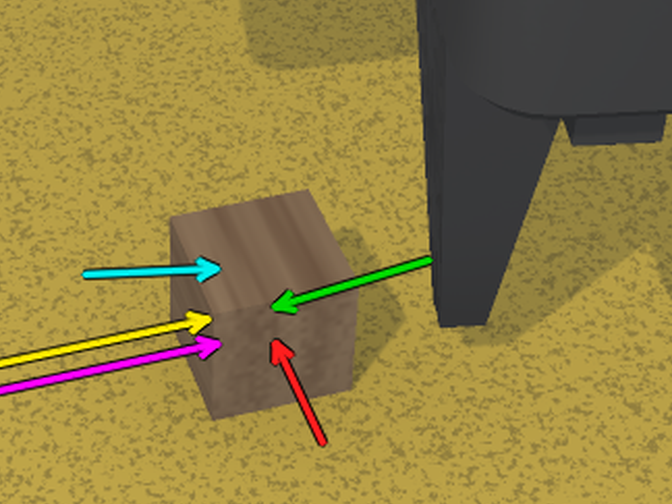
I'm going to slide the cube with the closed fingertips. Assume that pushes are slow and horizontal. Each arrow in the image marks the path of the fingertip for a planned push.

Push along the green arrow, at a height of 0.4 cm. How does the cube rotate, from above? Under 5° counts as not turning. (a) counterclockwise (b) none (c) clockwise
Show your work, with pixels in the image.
The push goes from [429, 260] to [276, 306].
In the image, it goes mostly left.
The center of mass is at [260, 303]. Projected to the push's height, it's at [259, 340].
The push's line passes above the center of mass.
Pushing left, above the center of mass, turns it counterclockwise.
Answer: a
